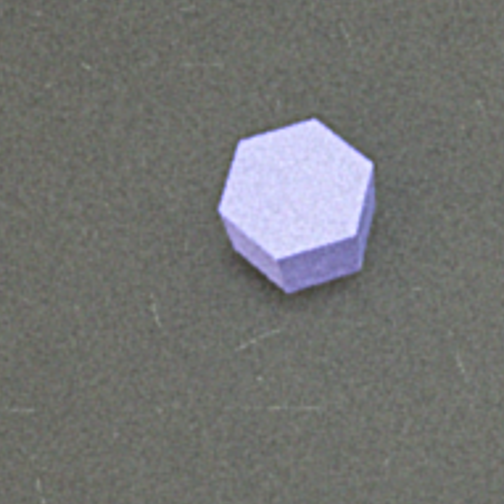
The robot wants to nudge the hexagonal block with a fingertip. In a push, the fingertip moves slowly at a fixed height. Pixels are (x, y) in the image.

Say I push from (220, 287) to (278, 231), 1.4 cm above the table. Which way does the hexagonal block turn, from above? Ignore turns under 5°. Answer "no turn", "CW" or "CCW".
no turn
